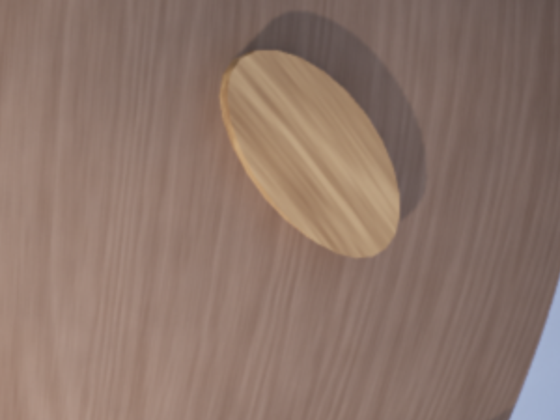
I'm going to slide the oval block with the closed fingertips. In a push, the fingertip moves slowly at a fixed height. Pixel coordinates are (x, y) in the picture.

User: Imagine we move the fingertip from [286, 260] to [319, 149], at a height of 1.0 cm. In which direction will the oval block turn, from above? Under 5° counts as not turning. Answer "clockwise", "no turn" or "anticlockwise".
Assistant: no turn
